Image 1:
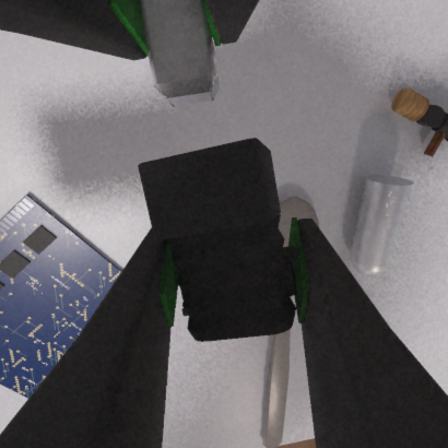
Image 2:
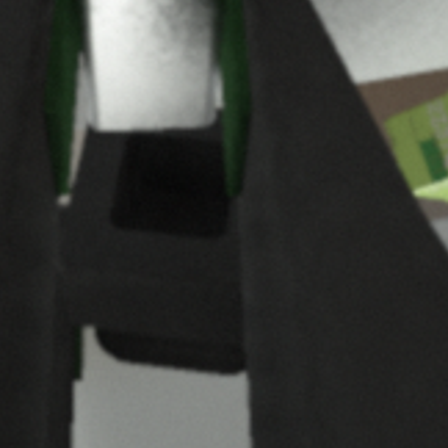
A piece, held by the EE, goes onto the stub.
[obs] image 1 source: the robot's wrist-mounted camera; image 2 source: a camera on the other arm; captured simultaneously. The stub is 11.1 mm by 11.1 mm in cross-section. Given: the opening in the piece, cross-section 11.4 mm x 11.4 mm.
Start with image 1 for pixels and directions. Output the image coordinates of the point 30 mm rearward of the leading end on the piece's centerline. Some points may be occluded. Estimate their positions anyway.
(240, 312)

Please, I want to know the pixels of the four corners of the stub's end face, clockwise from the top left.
(164, 98), (211, 90), (214, 100), (172, 107)

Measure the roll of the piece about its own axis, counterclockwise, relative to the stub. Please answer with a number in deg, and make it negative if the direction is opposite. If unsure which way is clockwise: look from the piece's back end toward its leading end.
11

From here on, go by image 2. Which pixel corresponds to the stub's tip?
(149, 89)

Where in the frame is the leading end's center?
(174, 183)

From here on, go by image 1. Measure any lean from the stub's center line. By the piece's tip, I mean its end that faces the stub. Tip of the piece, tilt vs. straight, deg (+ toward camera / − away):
-3°

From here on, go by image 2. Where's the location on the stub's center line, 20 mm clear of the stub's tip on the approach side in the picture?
(150, 197)

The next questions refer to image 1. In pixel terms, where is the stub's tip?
(190, 99)

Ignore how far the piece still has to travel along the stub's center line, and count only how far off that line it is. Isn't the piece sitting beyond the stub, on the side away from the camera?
No

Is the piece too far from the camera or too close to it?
Too close to the camera, by 4.0 mm.

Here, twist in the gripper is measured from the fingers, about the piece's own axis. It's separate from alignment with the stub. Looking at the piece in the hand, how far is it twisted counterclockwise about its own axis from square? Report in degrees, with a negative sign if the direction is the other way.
12

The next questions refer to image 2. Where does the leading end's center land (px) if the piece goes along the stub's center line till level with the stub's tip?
(176, 123)

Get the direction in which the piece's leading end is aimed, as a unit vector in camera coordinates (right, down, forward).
[-0.04, -0.67, -0.74]

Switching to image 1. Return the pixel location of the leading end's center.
(210, 156)

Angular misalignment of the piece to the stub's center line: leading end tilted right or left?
Left

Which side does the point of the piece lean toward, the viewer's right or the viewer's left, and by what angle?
The viewer's left, 2°

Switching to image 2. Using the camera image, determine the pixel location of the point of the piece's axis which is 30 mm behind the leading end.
(180, 319)

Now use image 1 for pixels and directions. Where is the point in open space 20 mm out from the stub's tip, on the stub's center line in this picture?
(208, 207)

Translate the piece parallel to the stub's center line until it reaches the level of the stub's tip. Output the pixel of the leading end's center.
(200, 92)
